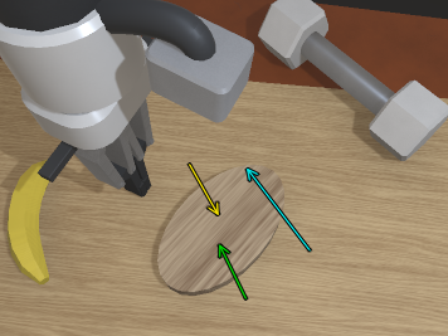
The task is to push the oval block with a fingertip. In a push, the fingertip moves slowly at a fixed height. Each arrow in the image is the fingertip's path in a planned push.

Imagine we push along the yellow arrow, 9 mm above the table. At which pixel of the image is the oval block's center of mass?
(223, 227)

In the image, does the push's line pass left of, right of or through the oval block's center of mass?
Through it

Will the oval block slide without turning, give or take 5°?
Yes
